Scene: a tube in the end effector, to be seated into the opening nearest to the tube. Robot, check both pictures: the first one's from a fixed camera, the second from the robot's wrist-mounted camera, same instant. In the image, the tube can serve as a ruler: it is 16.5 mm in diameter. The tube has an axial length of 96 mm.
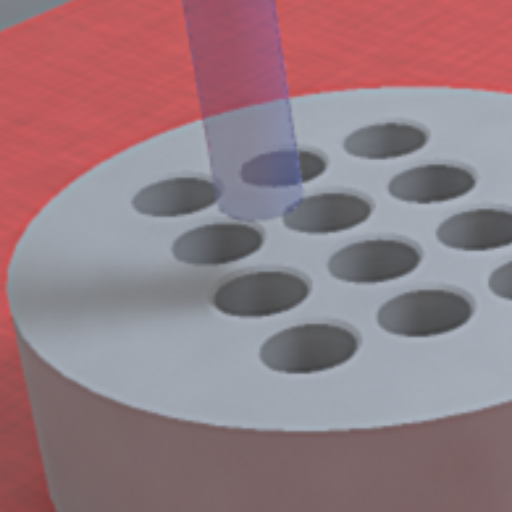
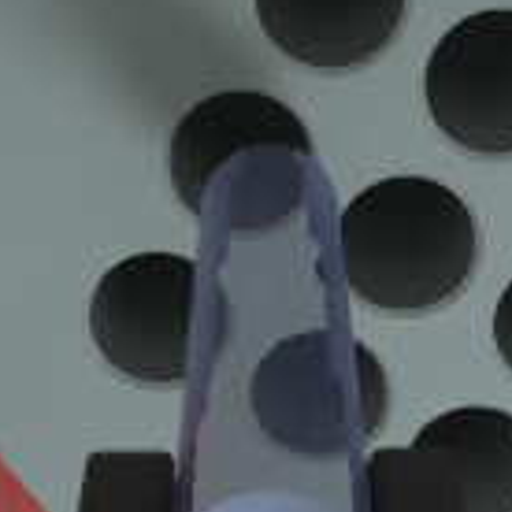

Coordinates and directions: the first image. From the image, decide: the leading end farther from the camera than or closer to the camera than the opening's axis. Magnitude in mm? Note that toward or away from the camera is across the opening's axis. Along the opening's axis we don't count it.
3 mm farther
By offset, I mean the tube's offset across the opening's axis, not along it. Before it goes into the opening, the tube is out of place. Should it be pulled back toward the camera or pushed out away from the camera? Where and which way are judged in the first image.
Pulled back
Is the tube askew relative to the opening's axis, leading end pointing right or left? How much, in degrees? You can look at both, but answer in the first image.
1 degree right
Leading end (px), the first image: (261, 203)
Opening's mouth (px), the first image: (260, 290)
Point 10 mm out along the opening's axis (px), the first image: (253, 246)
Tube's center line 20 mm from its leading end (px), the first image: (246, 109)
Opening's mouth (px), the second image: (240, 164)
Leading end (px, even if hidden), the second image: (269, 209)
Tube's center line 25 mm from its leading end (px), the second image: (270, 280)
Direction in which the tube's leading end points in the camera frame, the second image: [-0.01, -0.45, 0.89]
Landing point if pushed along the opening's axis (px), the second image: (269, 164)
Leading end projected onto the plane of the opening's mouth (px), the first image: (272, 282)
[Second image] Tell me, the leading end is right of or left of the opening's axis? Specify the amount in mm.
4 mm right
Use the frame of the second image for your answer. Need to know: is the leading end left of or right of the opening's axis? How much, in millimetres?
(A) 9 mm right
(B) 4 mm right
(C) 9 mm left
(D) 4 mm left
B
